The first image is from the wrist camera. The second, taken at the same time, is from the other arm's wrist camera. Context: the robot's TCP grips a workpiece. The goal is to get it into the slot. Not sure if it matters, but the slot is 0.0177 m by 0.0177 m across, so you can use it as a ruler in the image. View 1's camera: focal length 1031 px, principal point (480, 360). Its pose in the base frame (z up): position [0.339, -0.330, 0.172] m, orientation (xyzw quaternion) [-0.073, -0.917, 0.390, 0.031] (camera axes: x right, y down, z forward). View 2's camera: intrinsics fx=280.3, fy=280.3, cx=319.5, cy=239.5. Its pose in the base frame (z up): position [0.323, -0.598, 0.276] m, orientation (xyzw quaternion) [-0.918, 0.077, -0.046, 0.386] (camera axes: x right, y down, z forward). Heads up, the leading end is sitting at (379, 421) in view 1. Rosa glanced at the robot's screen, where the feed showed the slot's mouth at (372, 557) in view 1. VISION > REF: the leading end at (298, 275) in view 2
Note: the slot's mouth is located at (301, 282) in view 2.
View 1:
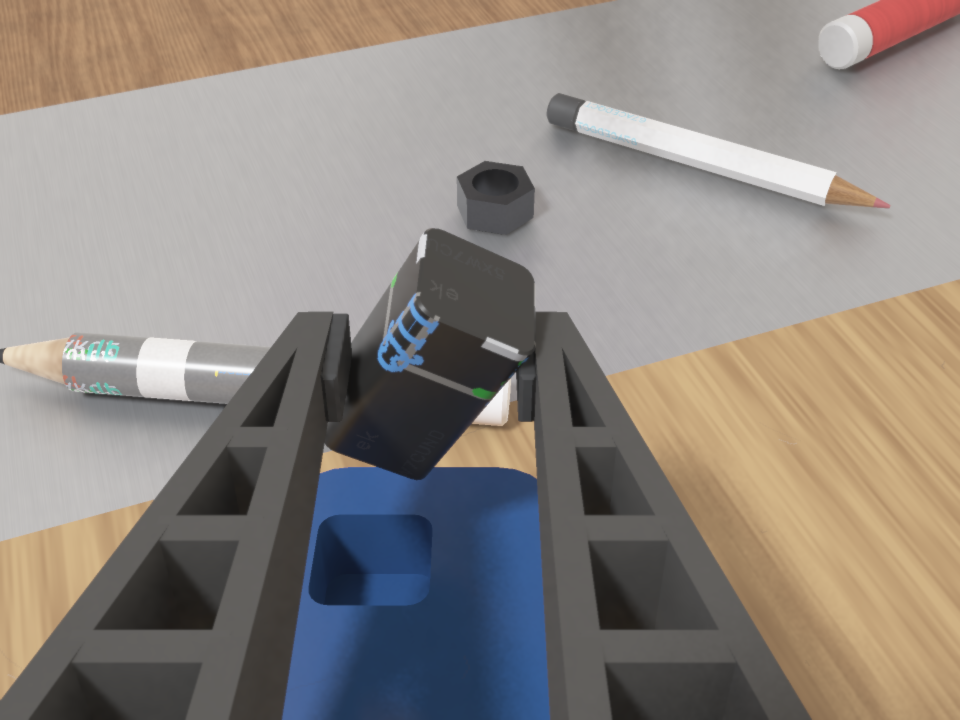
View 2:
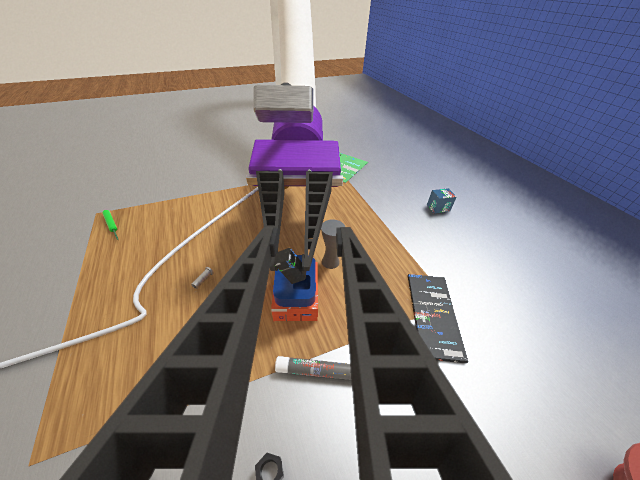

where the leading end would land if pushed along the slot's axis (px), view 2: (299, 287)

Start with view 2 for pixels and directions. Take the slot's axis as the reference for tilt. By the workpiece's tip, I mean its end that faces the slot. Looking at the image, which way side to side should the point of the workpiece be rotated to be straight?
Left

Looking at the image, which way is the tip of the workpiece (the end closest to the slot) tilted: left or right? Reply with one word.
right

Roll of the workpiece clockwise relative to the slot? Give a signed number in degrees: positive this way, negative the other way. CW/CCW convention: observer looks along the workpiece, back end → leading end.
0
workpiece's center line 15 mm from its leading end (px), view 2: (290, 266)

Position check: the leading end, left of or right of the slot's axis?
left
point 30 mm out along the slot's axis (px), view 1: (357, 406)
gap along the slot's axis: 0.0218 m
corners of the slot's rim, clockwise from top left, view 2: (293, 274), (310, 274), (310, 289), (292, 289)
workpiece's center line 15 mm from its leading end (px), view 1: (426, 359)

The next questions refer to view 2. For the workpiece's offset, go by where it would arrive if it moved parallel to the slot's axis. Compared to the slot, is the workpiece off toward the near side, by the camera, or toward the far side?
Toward the near side, 6.0 mm.

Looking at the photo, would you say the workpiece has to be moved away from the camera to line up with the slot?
Yes
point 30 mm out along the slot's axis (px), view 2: (300, 265)

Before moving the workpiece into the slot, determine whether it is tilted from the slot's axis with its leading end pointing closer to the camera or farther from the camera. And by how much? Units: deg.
12 degrees closer

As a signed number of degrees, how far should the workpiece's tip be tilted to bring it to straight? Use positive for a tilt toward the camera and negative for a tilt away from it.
-12°
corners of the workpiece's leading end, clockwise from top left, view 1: (334, 360), (434, 398), (426, 486), (317, 447)
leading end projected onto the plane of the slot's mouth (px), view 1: (387, 527)

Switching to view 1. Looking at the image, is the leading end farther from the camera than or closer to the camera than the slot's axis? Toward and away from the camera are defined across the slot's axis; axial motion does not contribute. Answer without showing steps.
farther

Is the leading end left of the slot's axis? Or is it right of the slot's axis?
right

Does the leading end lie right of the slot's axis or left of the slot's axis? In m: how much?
0.0028 m right
